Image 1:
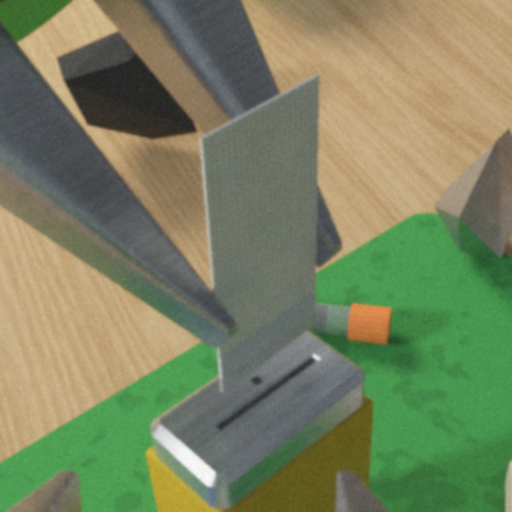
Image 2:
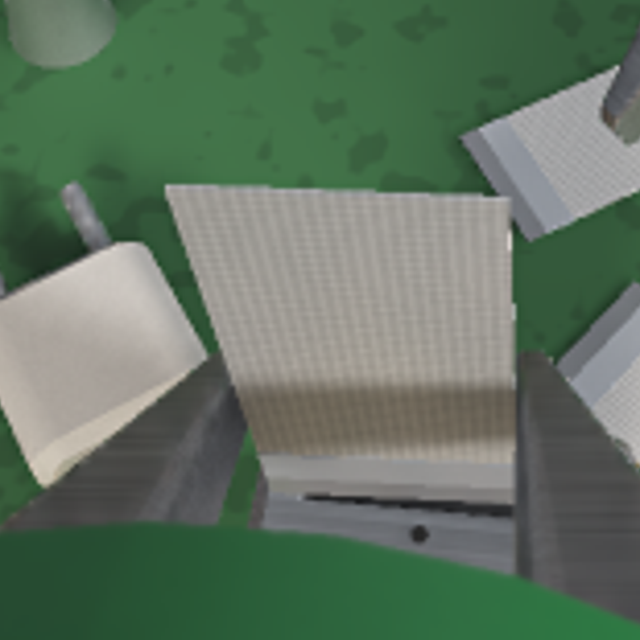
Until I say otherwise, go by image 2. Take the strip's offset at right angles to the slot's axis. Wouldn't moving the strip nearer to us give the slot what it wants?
No
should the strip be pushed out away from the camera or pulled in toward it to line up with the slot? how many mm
pushed out away from the camera, 1.3 mm
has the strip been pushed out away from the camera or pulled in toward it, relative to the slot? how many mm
pulled in toward the camera, 1.3 mm
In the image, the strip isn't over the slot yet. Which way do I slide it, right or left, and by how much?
Right, 3.1 mm
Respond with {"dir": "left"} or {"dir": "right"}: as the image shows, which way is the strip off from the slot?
{"dir": "left"}
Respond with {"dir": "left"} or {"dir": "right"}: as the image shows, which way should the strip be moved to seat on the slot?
{"dir": "right"}
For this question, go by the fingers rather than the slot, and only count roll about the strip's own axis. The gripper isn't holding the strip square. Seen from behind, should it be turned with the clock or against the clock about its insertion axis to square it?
It should be turned against the clock.
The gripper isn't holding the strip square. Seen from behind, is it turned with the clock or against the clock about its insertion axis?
It's turned with the clock.
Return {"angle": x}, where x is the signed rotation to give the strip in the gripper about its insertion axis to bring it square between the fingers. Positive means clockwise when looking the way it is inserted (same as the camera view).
{"angle": -3}
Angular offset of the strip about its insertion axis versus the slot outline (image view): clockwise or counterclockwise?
counterclockwise
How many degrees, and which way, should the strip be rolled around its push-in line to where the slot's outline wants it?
2° clockwise.
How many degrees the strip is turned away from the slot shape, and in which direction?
2° counterclockwise
